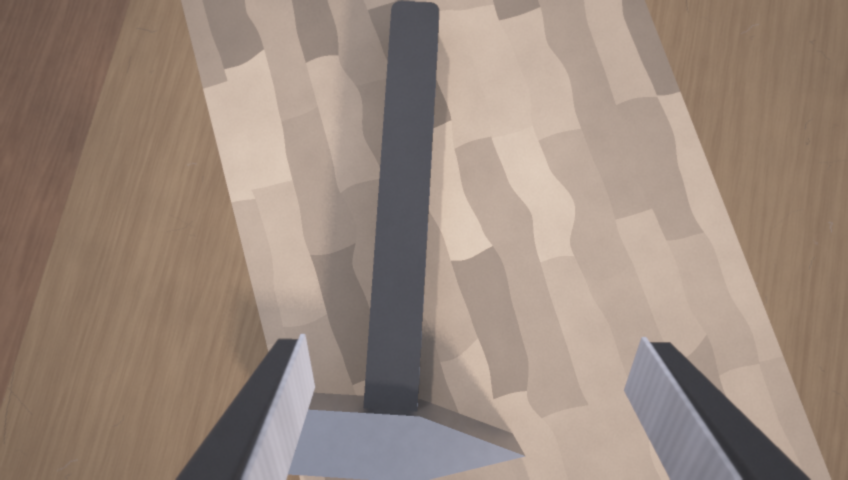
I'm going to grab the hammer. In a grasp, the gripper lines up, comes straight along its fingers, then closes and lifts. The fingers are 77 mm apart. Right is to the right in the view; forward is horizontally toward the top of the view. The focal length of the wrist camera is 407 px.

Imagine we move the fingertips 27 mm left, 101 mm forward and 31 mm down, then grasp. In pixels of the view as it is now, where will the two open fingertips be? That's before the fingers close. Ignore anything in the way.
[269, 45] and [492, 45]

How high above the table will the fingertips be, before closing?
64 mm

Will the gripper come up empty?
Yes

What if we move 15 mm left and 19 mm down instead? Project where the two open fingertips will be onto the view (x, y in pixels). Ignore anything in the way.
[277, 348] and [546, 351]

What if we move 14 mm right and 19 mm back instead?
[368, 443] and [697, 447]

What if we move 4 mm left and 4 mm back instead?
[292, 376] and [614, 379]

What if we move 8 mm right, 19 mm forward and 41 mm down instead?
[370, 284] and [593, 285]

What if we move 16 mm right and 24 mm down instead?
[386, 346] and [645, 348]

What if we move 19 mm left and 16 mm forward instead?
[233, 294] and [547, 296]

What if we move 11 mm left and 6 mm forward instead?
[265, 336] and [583, 339]
